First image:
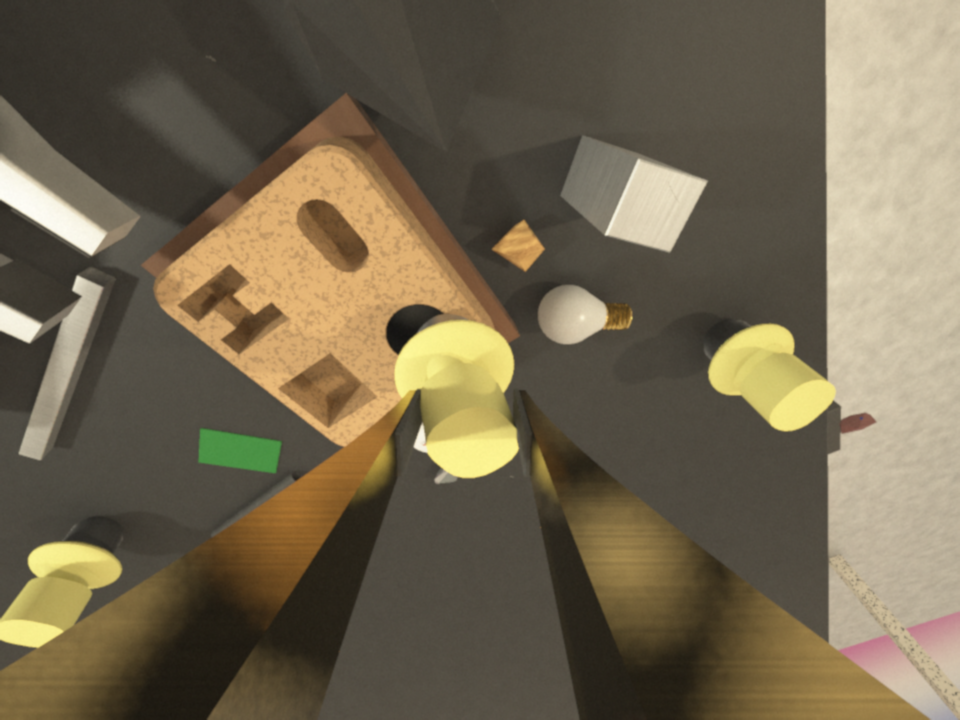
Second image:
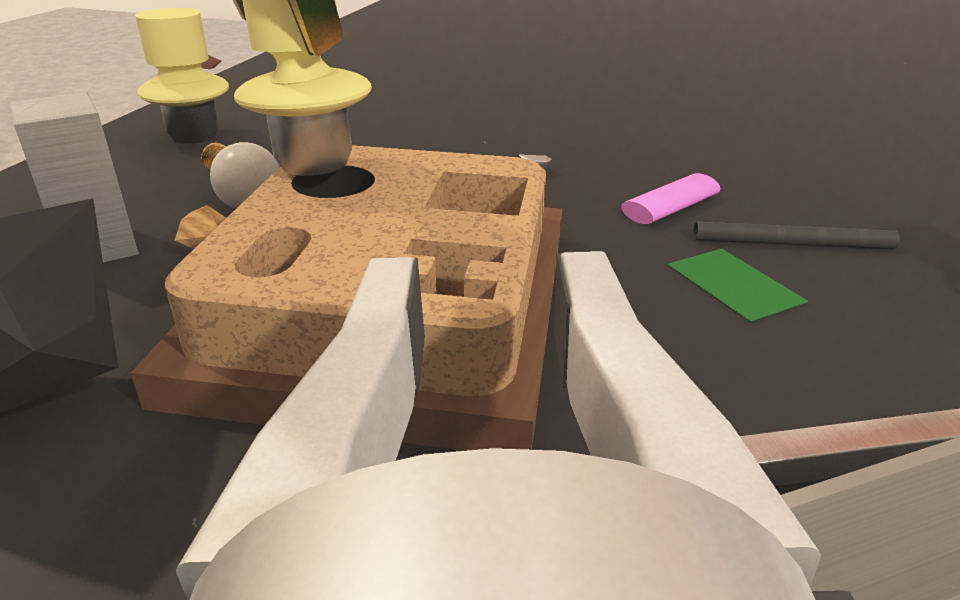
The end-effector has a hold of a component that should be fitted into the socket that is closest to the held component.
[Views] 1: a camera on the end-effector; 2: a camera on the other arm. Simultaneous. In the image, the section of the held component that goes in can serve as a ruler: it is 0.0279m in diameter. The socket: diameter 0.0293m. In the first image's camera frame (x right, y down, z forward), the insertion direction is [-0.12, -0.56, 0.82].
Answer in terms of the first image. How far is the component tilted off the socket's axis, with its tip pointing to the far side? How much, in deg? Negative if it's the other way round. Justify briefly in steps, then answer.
Tip at [445, 337]
50 mm back along its center line: [466, 413]
If it were straight, that would be at [454, 412]
The difference has a component of 2.0 px to the far side
At about 2.22 px/mm, that's 2.0 / 2.22 = 0.9 mm
Its rear end leans asin(0.9 / 50) = 1° that way, so its tip points to the near side
So: -1
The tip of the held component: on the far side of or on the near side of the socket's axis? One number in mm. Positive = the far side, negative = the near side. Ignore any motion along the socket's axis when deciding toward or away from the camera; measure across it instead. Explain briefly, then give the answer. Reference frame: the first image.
The first image: tip at [445, 337], socket at [419, 334]
The second image: tip at [315, 165], socket at [333, 180]
Let g be the gap along the axis, d the offset away from the first image's camera, and s the offset to the right in the first image
s ≈ 11.3 mm
In the first image it looks 1.4 mm out along the axis: 0.51 g + 0.86 d - 0.05 s = 1.4
In the second image it looks 6.0 mm out along the axis: 0.92 g + 0.23 d + 0.32 s = 6.0
Solving: g = 2.4 mm, d = 0.9 mm
So: 0.9
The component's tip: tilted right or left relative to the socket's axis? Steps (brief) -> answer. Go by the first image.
Tip at [445, 337]
50 mm back along its center line: [466, 413]
If it were straight, that would be at [454, 412]
The difference has a component of 11.5 px right
At about 2.93 px/mm, that's 11.5 / 2.93 = 3.9 mm
Its rear end leans asin(3.9 / 50) = 4° that way, so its tip points left
So: left
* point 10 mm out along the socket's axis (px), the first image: [419, 346]
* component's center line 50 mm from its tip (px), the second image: [292, 17]
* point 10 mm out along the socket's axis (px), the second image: [330, 153]
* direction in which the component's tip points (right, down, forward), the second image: [0.03, 0.87, 0.48]
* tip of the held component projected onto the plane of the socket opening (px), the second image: [315, 171]
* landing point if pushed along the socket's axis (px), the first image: [445, 334]
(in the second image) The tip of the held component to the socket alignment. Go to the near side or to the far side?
near side
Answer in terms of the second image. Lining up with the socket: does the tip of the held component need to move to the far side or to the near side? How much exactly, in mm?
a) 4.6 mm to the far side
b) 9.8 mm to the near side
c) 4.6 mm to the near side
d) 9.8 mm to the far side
b
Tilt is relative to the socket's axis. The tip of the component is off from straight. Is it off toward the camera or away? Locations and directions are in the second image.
toward
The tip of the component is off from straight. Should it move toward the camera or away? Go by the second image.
away
